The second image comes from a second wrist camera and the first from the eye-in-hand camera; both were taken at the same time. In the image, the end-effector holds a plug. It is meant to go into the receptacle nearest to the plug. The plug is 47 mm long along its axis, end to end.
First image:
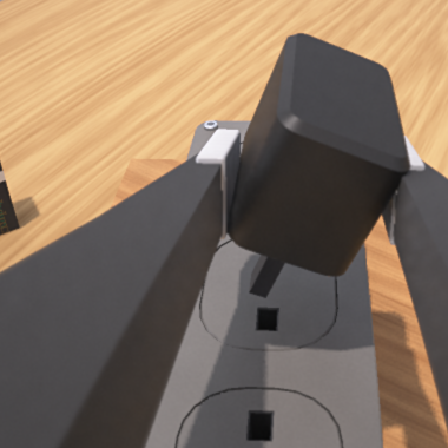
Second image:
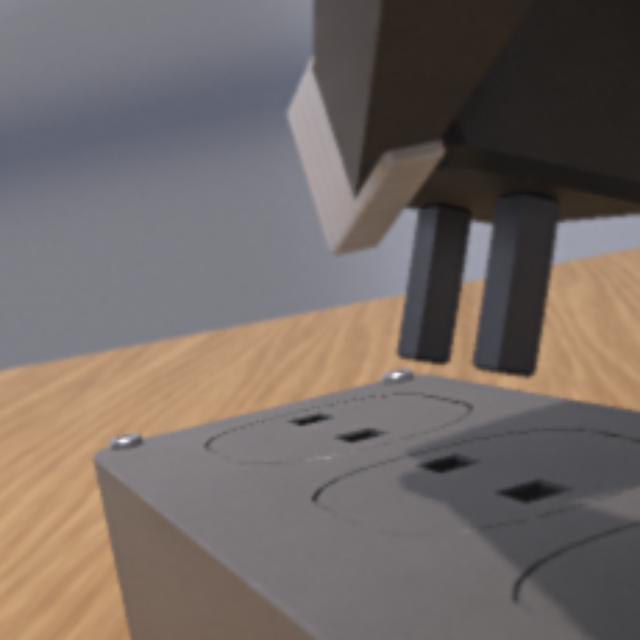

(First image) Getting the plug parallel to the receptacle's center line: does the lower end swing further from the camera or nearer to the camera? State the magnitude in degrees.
1° nearer

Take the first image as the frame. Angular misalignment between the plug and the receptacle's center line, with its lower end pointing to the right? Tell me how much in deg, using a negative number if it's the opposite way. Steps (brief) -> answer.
Lower end at [261, 254]
30 mm back along its center line: [311, 155]
If it were straight, that would be at [259, 145]
The difference has a component of 52.8 px to the right
At about 4.81 px/mm, that's 52.8 / 4.81 = 11.0 mm
Its top leans asin(11.0 / 30) = 22° that way, so its lower end points to the left
Answer: -22

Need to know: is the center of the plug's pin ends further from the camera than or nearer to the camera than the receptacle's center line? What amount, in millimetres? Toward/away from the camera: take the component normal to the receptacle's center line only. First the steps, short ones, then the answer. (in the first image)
The first image: lower end at [261, 254], receptacle at [269, 286]
The second image: lower end at [459, 367], receptacle at [488, 476]
Let g be the gap along the axis, d the offset away from the first image's camera, and s the offset to the right in the first image
s ≈ -1.8 mm
In the first image it looks 7.5 mm out along the axis: 0.71 g + 0.7 d + 0.01 s = 7.5
In the second image it looks 11.3 mm out along the axis: 0.98 g + 0.19 d + 0.09 s = 11.3
Solving: g = 12.0 mm, d = -1.4 mm
Answer: 1.4 mm nearer
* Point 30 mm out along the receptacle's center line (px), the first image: [268, 188]
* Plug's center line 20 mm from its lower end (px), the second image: [488, 172]
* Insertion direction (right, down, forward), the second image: [0.21, 0.98, 0.02]
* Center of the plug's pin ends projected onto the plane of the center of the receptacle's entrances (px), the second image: [479, 482]
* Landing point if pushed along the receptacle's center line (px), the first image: [262, 290]
